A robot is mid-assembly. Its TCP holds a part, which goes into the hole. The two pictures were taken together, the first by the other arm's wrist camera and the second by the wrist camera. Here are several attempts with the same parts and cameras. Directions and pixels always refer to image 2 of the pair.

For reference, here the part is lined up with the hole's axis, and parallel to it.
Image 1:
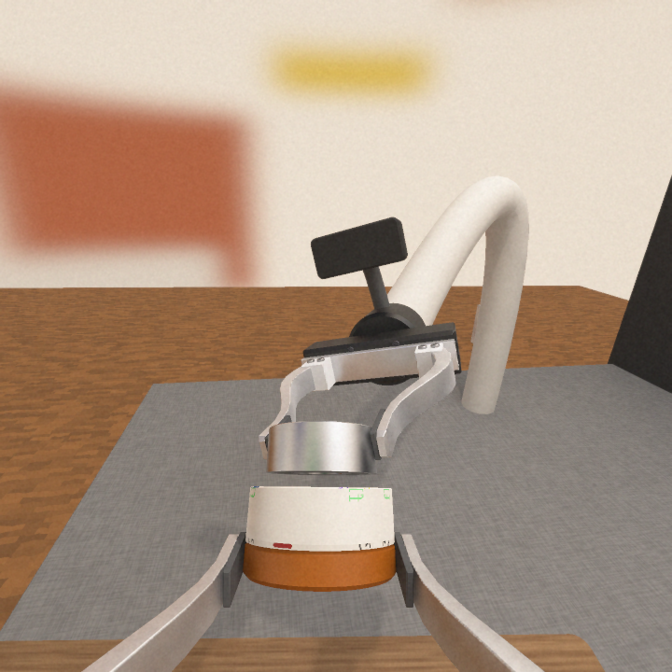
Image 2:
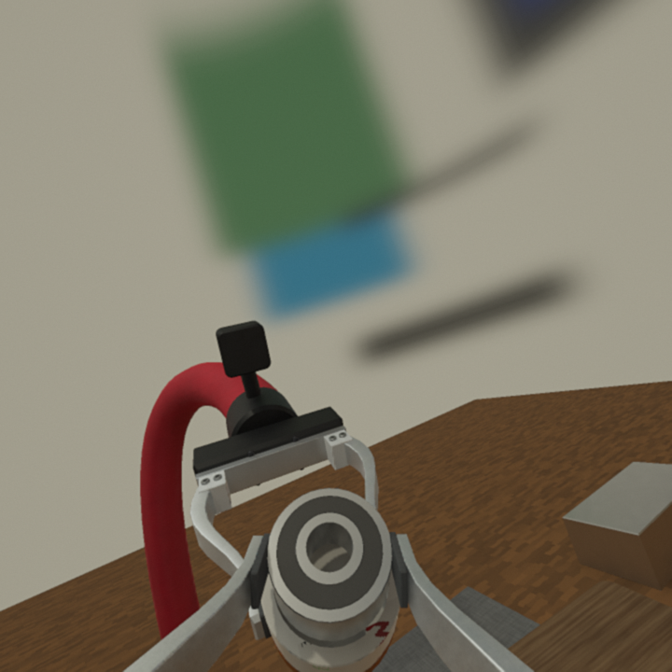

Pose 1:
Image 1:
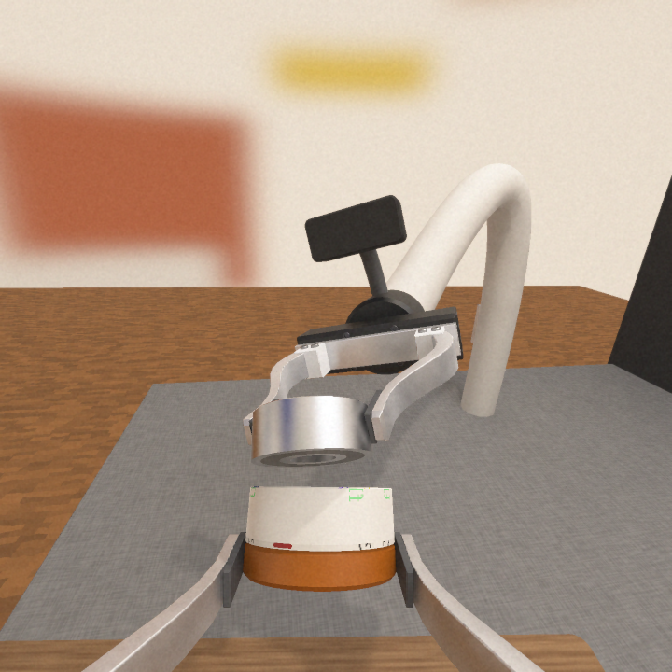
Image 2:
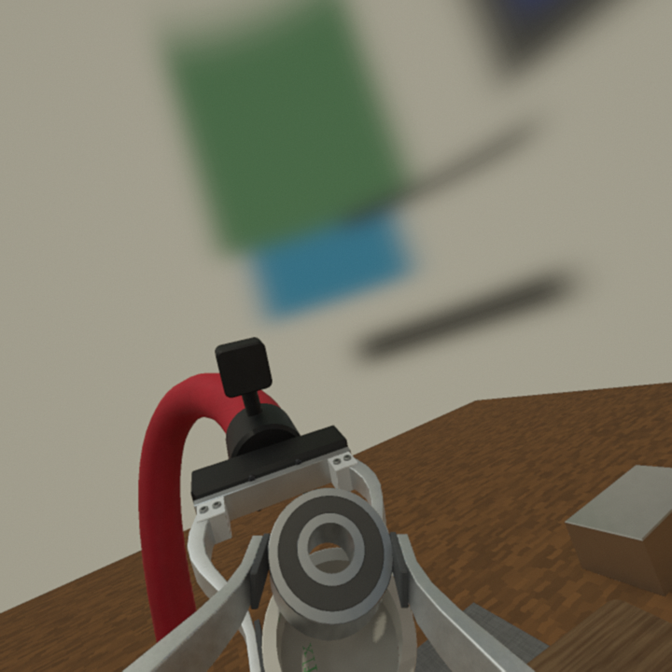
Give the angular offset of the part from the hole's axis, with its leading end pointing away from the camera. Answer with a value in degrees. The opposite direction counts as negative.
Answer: 2
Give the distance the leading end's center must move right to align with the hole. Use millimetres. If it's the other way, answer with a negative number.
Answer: 3
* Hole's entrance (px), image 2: [339, 628]
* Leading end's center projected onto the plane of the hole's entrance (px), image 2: [328, 576]
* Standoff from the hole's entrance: 10 mm

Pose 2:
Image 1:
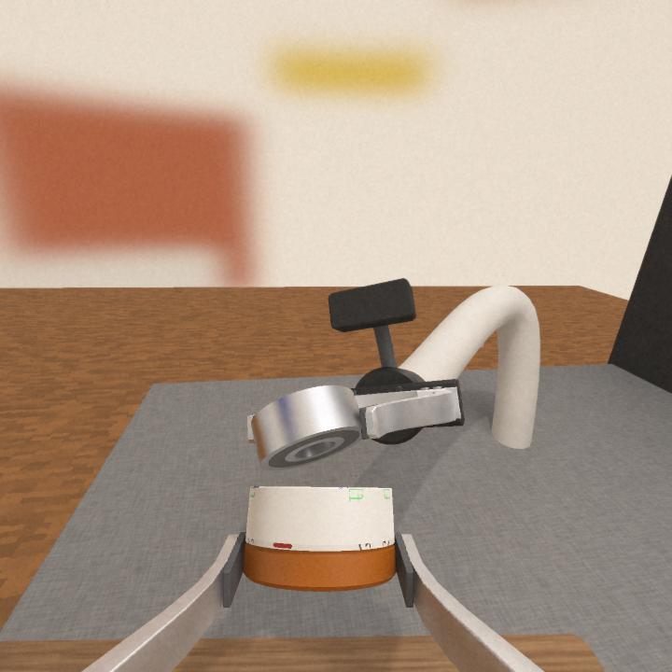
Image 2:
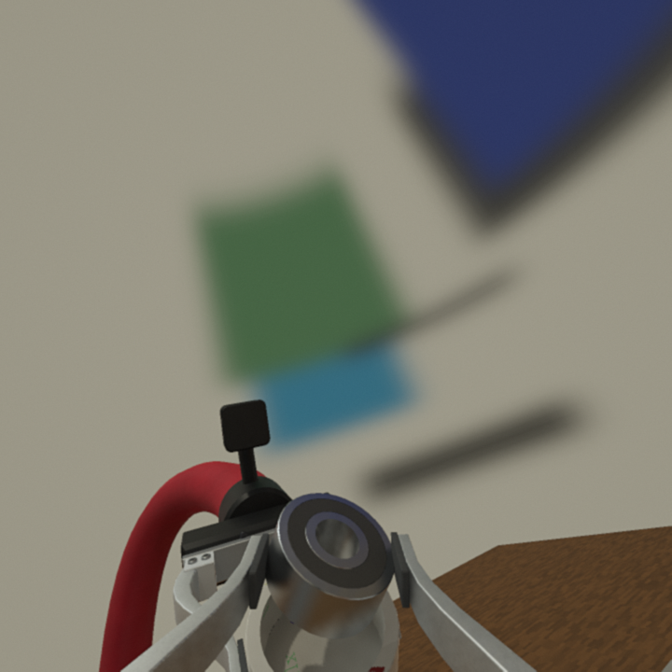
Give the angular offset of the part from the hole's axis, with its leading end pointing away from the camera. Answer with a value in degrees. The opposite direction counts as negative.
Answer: 1
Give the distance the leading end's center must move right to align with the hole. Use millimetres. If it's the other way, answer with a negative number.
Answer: -1
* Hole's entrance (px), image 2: [322, 618]
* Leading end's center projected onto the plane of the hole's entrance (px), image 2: [323, 601]
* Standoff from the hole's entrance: 14 mm

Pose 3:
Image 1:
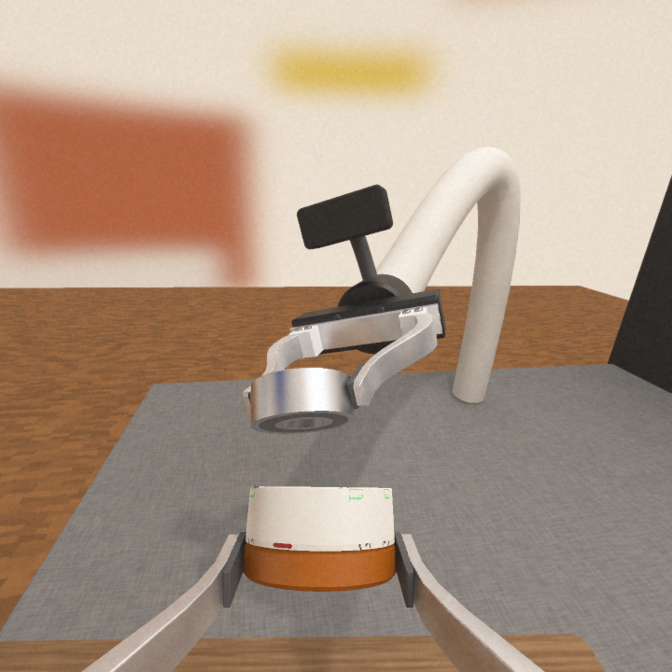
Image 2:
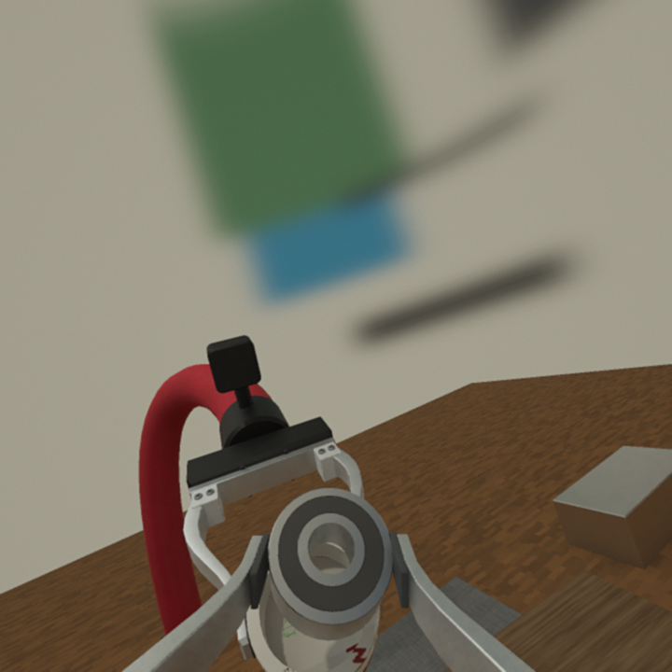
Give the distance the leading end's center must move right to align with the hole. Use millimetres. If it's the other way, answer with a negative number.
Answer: -7
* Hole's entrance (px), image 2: [313, 599]
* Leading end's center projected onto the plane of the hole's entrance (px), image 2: [329, 588]
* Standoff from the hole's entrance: 25 mm
